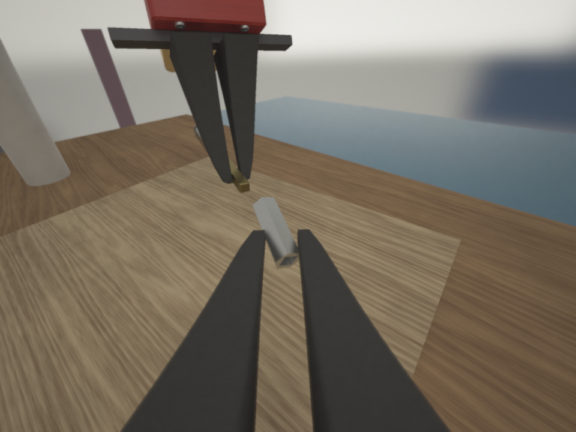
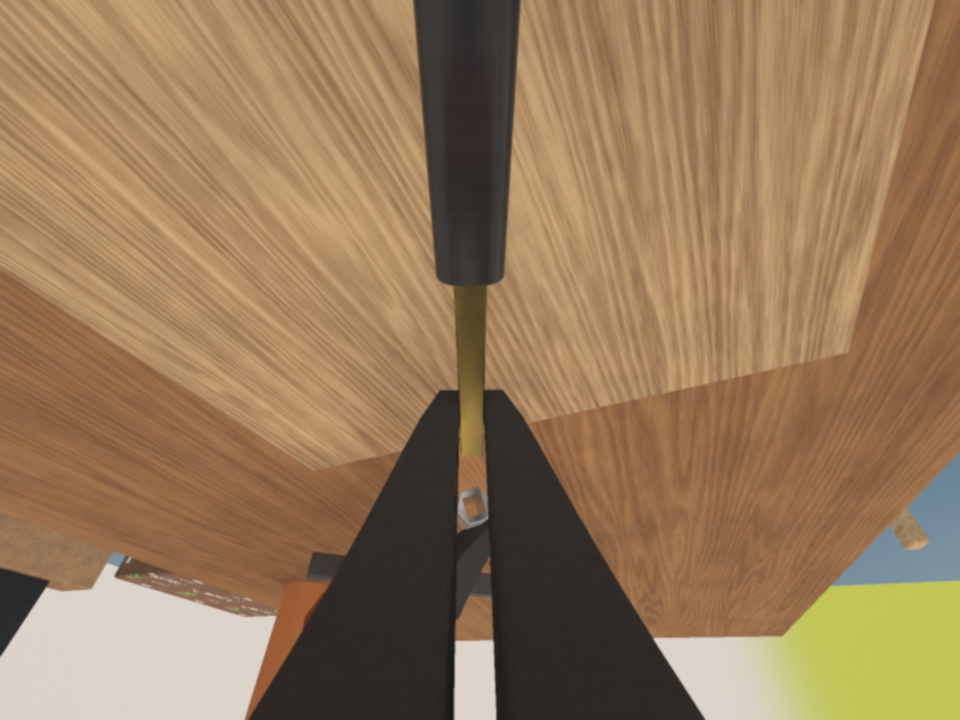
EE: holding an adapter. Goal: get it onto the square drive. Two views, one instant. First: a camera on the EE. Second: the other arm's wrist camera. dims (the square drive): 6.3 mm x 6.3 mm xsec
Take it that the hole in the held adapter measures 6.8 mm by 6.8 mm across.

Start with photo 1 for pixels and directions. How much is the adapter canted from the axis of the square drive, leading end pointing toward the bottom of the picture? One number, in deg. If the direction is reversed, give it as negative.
-19

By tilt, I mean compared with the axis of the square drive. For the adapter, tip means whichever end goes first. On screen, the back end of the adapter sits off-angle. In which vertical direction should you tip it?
Up

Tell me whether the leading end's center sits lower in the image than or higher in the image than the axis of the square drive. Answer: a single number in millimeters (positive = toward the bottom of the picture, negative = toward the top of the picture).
-4
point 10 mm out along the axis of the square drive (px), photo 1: (250, 194)
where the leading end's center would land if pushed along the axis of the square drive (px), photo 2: (473, 460)
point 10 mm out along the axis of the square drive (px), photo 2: (472, 465)
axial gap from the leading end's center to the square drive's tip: 31 mm

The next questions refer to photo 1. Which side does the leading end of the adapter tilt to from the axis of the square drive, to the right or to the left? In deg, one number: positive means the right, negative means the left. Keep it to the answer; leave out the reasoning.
3

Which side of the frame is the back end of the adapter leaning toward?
Left
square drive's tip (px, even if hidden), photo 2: (472, 448)
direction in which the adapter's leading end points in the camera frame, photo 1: [-0.36, -0.73, 0.58]
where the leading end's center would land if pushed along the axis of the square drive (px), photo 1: (245, 181)

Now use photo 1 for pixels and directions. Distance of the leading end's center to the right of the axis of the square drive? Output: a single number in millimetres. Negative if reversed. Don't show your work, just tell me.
0

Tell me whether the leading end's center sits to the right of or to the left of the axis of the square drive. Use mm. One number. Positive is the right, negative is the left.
0
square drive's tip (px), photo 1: (245, 188)
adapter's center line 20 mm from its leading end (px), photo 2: (471, 510)
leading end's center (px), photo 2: (474, 505)
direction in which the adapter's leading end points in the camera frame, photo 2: [0.07, -0.42, -0.91]

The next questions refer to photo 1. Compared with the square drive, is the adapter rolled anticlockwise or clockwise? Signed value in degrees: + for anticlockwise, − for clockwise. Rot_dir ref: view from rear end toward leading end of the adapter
-17

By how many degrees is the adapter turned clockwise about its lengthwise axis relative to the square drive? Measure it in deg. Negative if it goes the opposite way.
17
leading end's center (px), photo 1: (264, 204)
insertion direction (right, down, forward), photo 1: [-0.44, -0.48, 0.76]

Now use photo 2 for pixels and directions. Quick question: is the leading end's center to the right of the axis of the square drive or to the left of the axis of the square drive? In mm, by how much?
0 mm
